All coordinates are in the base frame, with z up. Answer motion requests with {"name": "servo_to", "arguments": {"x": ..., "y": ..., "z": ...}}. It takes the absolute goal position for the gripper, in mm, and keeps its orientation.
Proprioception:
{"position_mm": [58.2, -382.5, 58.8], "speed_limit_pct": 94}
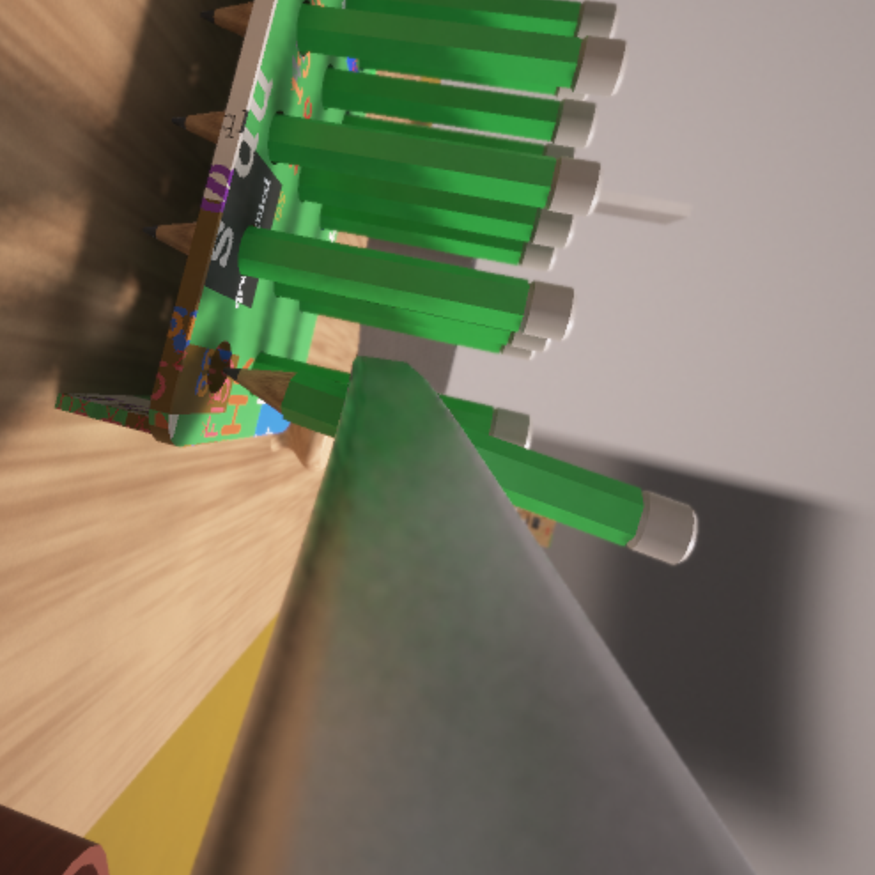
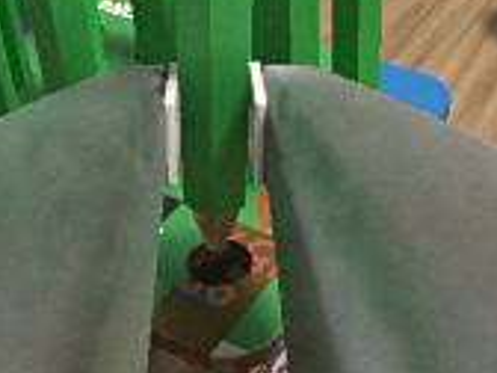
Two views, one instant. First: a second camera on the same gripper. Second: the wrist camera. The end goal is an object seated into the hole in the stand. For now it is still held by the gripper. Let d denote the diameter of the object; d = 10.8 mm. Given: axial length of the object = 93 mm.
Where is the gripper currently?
[58.2, -382.5, 58.8]
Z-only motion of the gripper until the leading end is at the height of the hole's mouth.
{"name": "servo_to", "arguments": {"x": 58.2, "y": -382.5, "z": 57.3}}
